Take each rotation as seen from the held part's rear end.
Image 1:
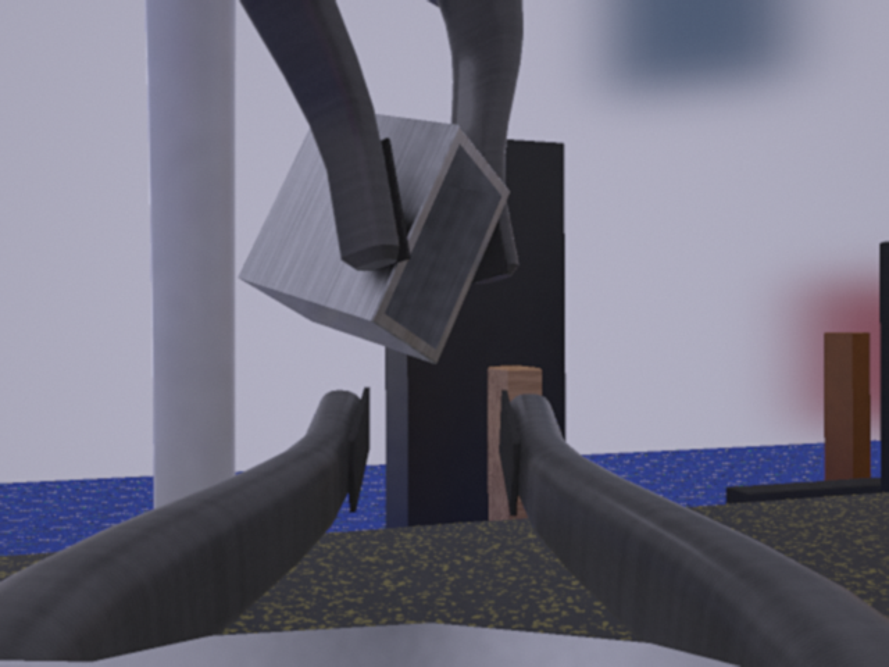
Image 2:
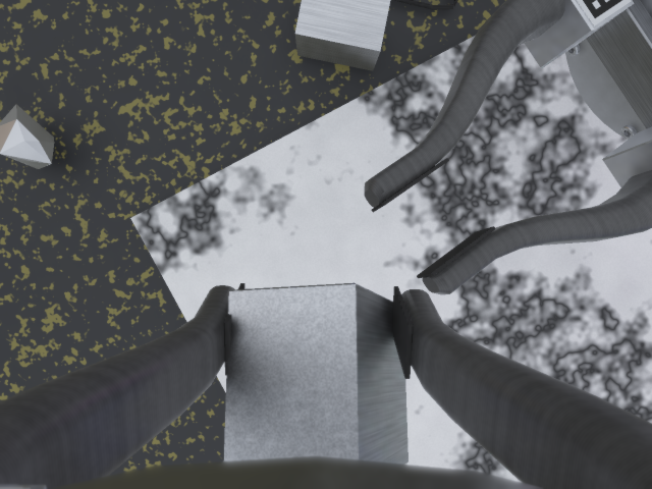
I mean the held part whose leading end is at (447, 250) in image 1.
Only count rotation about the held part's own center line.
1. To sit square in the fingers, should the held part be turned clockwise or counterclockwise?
Clockwise
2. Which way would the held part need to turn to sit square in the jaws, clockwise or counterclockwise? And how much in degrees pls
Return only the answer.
20° clockwise
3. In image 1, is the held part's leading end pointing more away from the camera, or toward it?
Toward
